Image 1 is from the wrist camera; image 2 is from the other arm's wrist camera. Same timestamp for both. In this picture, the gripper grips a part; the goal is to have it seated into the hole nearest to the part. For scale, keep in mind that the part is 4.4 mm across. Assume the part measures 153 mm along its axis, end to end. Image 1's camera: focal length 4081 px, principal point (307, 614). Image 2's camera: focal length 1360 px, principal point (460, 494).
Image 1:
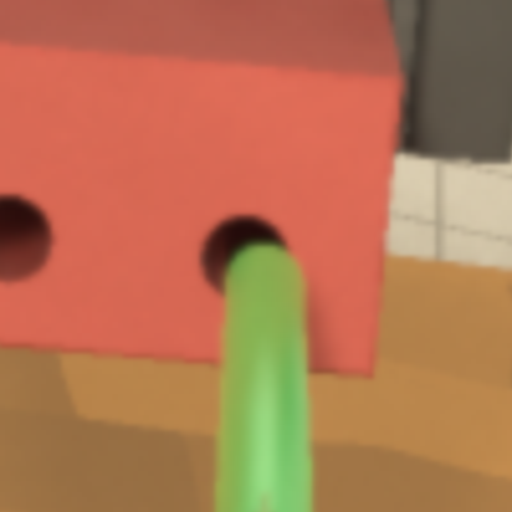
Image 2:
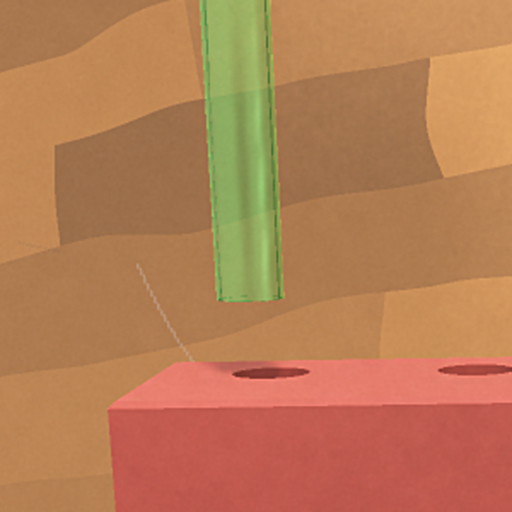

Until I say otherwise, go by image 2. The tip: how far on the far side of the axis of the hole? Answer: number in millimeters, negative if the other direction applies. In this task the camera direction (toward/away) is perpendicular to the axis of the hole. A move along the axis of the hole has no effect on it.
1

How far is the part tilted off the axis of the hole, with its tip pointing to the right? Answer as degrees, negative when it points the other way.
0

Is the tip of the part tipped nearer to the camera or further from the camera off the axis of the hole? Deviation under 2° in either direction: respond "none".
none

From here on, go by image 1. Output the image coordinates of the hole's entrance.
(244, 258)

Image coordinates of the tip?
(264, 283)

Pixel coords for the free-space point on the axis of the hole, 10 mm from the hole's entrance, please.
(244, 293)

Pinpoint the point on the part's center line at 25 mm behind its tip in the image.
(264, 381)

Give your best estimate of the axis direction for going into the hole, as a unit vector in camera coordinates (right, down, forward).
[-0.01, -0.27, 0.96]

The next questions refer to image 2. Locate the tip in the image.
(250, 298)

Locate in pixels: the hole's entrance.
(271, 373)

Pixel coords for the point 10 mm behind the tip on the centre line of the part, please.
(242, 143)

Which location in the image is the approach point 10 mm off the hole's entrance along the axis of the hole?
(263, 220)

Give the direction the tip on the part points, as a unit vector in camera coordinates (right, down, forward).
[0.02, 0.97, 0.23]

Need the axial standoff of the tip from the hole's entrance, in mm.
5

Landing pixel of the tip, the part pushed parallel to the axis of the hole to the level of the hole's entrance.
(254, 372)

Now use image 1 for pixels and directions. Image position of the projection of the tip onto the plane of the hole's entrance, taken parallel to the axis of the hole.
(264, 266)

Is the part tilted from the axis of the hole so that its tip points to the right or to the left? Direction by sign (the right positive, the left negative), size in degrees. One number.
0

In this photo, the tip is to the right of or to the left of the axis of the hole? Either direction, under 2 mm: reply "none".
none
